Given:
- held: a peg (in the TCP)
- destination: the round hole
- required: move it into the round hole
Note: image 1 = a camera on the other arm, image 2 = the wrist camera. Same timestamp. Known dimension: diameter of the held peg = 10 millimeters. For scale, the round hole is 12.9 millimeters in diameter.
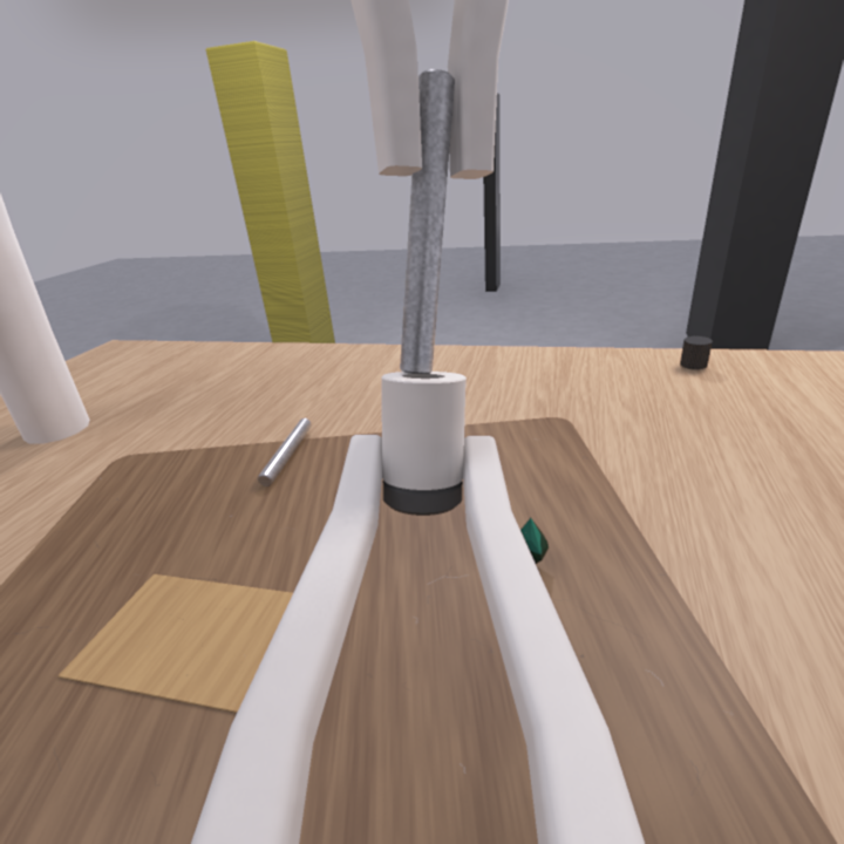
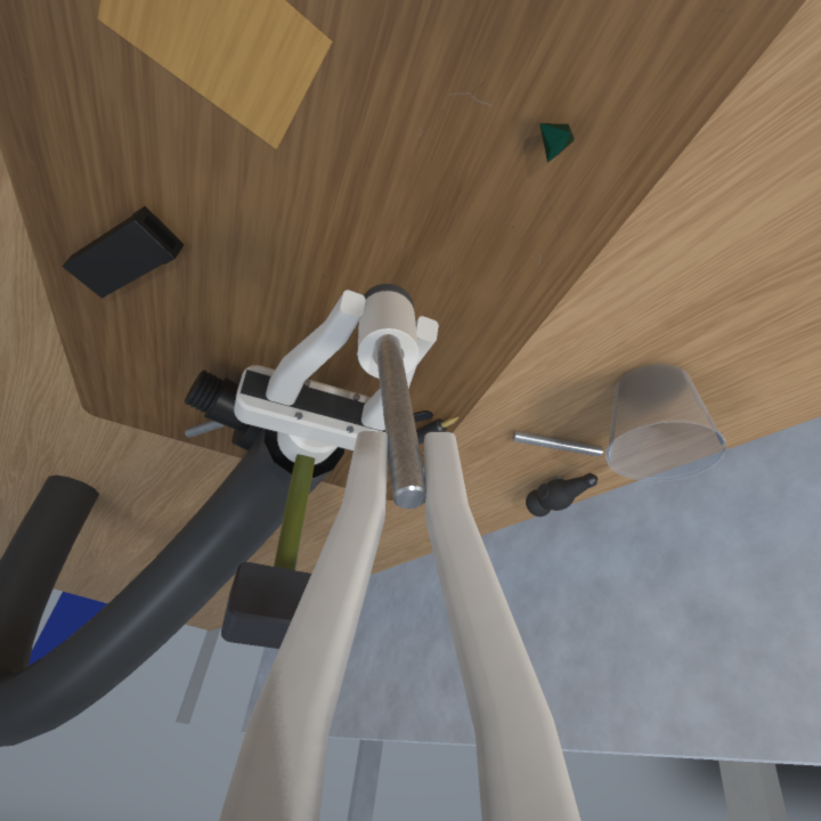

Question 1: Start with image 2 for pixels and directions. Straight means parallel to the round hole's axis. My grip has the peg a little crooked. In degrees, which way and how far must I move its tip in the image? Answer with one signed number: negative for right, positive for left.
-4°
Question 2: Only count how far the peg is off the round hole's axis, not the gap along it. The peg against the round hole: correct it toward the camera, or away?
away
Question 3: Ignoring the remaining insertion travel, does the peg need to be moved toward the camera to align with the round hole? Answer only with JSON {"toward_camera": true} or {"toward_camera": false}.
{"toward_camera": false}
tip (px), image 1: [415, 372]
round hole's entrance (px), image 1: [423, 376]
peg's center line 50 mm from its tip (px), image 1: [428, 195]
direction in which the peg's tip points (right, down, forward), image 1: [-0.07, 0.97, 0.23]
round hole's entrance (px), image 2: [388, 355]
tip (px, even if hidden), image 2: [387, 344]
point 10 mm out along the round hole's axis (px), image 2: [388, 370]
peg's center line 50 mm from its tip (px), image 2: [400, 429]
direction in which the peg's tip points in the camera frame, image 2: [-0.12, -0.68, 0.72]
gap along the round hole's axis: 0 mm
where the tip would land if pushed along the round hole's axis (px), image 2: [387, 343]
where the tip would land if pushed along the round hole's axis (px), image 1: [415, 373]
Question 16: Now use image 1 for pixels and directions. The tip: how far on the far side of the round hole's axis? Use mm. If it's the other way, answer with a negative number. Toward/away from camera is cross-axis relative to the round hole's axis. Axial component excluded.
5
